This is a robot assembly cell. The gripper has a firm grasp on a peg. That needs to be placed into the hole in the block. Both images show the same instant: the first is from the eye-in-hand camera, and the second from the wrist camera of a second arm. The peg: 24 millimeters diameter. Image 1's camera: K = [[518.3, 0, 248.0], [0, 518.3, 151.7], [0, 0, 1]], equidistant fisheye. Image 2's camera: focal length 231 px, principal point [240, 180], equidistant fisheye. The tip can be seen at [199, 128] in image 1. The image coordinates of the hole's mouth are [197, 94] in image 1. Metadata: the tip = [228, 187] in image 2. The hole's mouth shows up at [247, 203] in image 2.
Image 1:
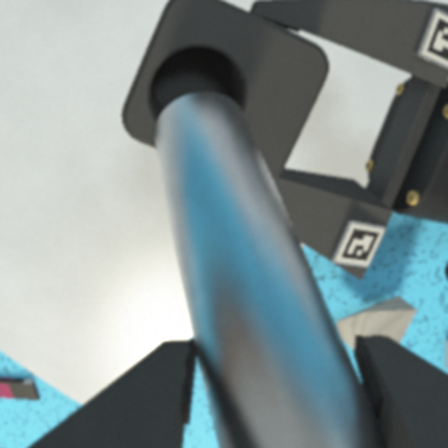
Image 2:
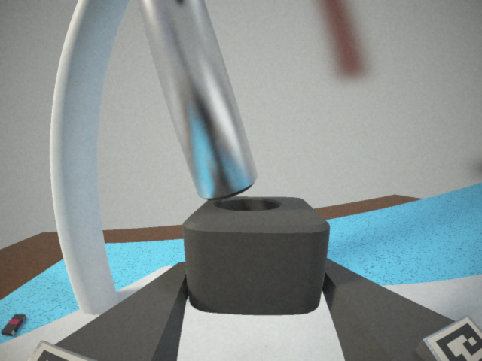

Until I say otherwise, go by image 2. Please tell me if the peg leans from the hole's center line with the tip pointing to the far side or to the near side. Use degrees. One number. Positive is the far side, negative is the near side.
13
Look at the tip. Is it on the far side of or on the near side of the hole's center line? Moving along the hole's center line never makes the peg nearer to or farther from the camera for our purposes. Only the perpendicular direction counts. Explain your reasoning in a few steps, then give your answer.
Tip at [228, 187], hole at [247, 203]
Gap along the axis ≈ 6.5 mm
Pushed straight in, it lands at [228, 204]
Its miss has a component of 1.3 px to the near side
Scale that way ≈ 0.51 px/mm
Offset = 1.3 / 0.51 = 2.5 mm
Answer: near side
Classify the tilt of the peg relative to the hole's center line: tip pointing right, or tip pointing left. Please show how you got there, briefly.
Tip at [228, 187]
50 mm back along its center line: [188, 59]
If it were straight, that would be at [229, 61]
The difference has a component of 38.1 px left
At about 2.66 px/mm, that's 38.1 / 2.66 = 14.3 mm
Its back end leans asin(14.3 / 50) = 17° that way, so its tip points right
Answer: right
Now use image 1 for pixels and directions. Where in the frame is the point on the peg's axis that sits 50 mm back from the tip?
[245, 276]
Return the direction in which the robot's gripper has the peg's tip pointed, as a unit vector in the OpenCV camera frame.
[-0.24, -0.59, 0.77]
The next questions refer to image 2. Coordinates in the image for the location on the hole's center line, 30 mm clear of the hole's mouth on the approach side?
[248, 127]
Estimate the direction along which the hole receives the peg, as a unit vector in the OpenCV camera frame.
[0.00, 0.99, 0.10]
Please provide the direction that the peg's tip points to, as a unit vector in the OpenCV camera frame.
[0.28, 0.91, 0.31]
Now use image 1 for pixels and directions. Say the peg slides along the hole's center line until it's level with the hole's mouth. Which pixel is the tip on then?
[198, 122]
